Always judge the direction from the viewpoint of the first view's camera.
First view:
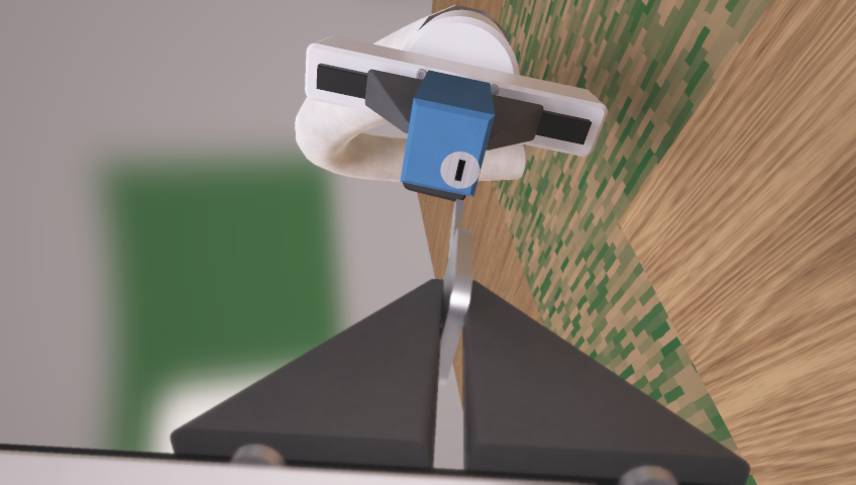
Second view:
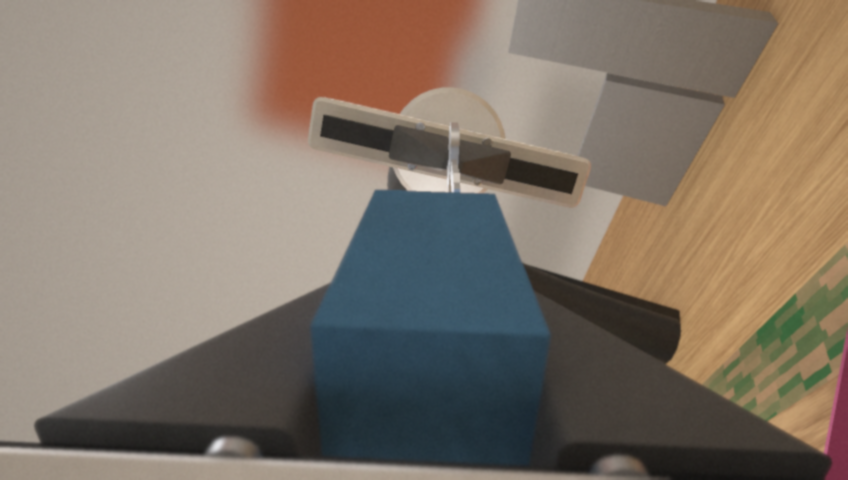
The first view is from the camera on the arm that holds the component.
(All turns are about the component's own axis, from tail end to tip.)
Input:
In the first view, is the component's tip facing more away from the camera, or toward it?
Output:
Away
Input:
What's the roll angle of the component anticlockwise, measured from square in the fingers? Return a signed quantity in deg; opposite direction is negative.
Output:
-11
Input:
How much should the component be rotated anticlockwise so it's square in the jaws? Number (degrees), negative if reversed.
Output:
11
